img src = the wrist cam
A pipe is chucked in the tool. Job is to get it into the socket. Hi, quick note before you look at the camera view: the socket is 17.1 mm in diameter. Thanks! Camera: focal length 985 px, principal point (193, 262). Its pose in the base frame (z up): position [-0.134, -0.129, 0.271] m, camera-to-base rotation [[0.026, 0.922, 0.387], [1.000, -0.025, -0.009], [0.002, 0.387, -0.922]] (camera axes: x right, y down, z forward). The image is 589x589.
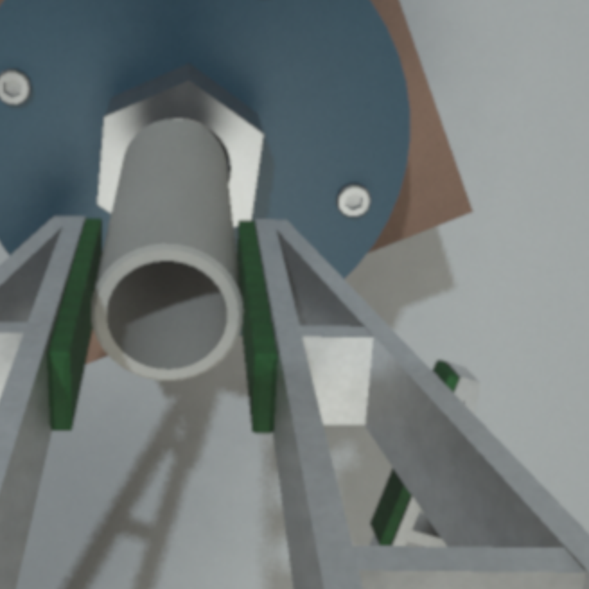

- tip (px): (174, 170)
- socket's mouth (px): (179, 169)
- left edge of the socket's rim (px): (127, 167)
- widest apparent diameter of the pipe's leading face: 105 px
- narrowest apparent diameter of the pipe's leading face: 100 px
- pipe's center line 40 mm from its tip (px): (168, 277)
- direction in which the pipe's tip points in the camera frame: [0.00, -0.39, 0.92]
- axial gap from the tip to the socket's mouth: 13.1 mm
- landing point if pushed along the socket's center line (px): (175, 145)

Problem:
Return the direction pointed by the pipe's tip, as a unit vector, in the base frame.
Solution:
[0.00, 0.00, -1.00]

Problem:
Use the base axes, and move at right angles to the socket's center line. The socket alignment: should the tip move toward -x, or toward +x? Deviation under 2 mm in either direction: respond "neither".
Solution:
+x

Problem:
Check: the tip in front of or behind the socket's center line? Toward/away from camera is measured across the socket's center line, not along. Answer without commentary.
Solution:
in front

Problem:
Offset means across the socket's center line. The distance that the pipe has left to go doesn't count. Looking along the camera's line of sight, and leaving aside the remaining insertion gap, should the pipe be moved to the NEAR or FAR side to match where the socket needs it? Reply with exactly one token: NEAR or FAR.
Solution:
FAR
